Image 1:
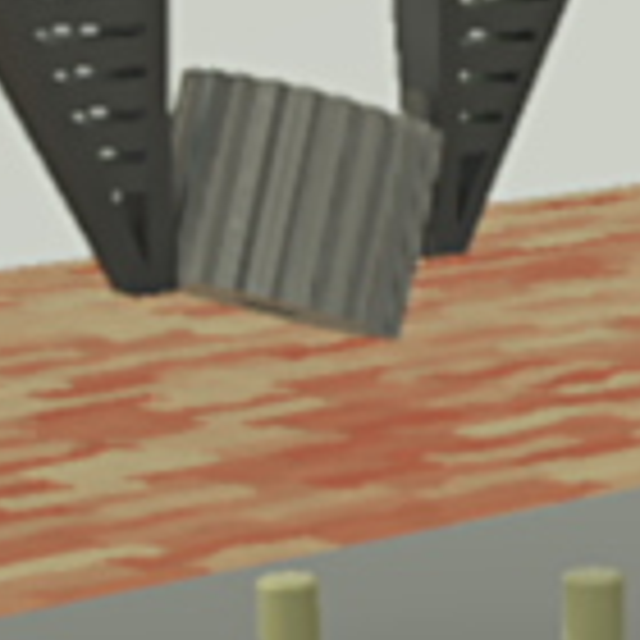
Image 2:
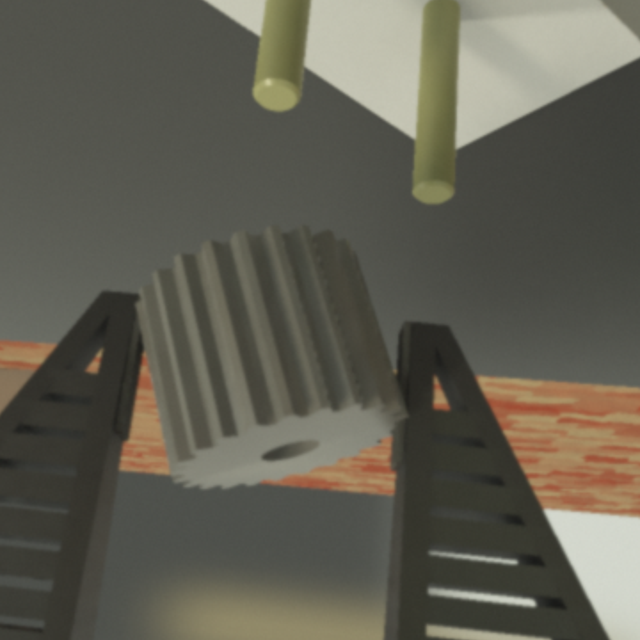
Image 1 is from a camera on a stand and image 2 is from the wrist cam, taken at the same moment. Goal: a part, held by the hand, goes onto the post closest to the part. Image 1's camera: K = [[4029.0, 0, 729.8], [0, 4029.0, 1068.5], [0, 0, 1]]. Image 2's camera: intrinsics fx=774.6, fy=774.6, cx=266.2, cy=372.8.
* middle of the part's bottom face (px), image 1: (268, 308)
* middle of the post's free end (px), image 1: (287, 578)
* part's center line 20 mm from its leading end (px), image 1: (306, 134)
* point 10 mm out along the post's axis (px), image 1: (283, 493)
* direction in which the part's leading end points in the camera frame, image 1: [-0.23, 0.97, 0.09]
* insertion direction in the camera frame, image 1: [0.01, 0.94, 0.34]
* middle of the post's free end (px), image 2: (276, 98)
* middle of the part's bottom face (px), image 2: (248, 288)
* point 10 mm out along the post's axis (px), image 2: (269, 155)
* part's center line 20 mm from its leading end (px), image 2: (283, 424)
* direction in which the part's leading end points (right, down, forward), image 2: [-0.24, -0.91, 0.34]
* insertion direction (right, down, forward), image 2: [0.11, -0.94, 0.31]
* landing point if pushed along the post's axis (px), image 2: (271, 96)
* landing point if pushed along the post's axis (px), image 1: (281, 578)

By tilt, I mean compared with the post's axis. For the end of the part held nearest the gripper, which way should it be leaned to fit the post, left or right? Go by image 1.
left

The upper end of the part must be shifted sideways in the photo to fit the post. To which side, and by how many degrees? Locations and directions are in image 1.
Left, 15°

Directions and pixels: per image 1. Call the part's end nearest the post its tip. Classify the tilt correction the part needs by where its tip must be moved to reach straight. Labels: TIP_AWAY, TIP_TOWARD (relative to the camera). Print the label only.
TIP_AWAY

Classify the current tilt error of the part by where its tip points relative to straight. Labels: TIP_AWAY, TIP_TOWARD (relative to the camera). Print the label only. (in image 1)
TIP_TOWARD

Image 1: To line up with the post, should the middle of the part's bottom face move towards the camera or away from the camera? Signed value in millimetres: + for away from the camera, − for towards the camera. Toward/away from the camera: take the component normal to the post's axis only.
0.2

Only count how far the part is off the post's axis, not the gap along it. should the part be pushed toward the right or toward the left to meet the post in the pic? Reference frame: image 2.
toward the right

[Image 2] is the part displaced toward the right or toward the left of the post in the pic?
toward the left

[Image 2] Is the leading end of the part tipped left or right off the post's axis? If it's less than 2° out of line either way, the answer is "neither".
left

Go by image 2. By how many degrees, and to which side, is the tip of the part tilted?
20° to the left
